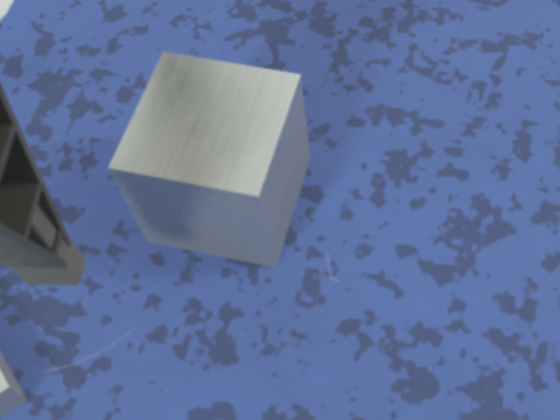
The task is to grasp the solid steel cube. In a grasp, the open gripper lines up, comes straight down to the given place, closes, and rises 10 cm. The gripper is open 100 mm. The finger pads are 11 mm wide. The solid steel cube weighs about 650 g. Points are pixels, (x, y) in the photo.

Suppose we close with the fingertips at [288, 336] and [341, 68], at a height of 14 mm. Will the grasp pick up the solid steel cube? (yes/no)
no
